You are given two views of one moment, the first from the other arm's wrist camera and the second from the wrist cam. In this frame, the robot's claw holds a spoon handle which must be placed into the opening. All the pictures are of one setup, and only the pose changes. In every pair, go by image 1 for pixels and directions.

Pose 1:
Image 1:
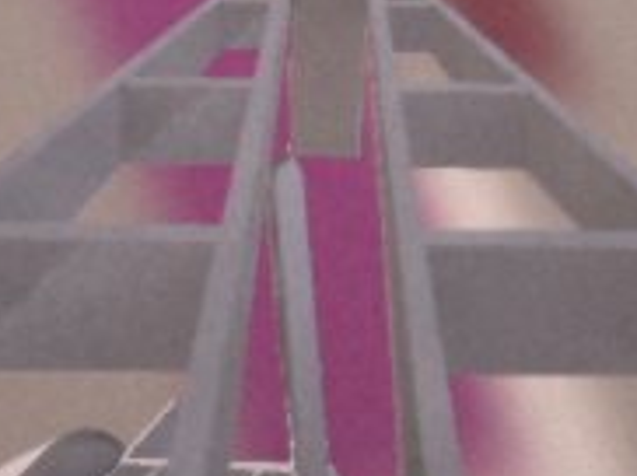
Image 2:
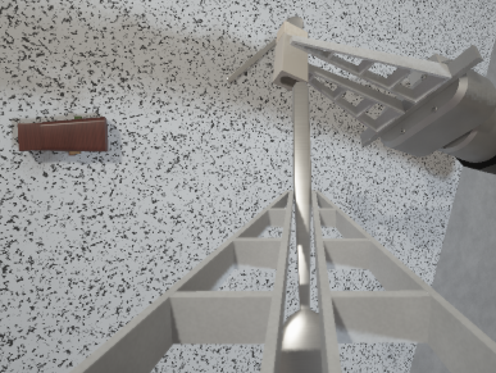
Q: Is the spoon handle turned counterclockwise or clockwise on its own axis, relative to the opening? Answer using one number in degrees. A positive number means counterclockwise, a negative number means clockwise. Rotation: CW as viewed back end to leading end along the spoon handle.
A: 30
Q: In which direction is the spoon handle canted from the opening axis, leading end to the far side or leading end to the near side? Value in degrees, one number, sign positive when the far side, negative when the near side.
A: 6
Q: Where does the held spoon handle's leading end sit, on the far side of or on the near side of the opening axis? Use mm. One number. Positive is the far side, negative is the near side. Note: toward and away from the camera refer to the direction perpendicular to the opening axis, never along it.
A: -2.6
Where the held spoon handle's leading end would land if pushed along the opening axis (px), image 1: (281, 133)

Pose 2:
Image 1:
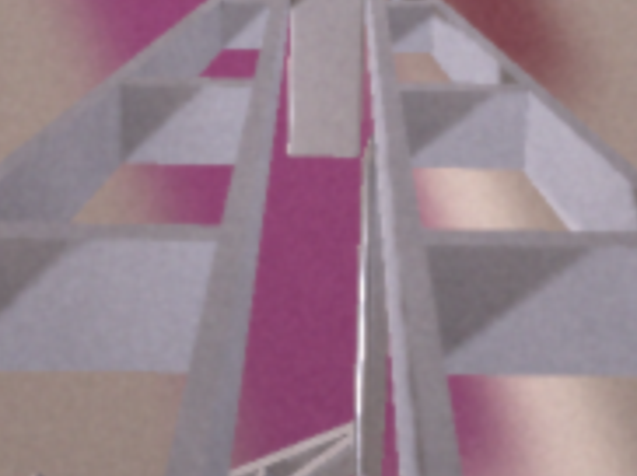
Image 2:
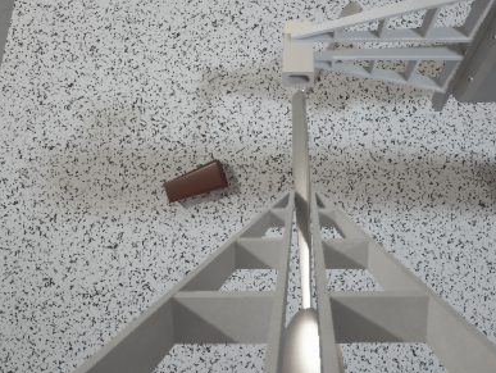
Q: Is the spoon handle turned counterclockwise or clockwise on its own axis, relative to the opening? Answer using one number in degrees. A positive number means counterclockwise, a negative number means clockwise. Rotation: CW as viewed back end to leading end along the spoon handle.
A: 28
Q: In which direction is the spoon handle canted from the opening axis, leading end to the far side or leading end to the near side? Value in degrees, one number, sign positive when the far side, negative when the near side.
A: 2
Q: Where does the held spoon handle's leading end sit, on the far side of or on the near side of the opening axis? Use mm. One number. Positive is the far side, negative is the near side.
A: 0.4
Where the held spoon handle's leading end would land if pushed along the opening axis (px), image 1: (379, 126)
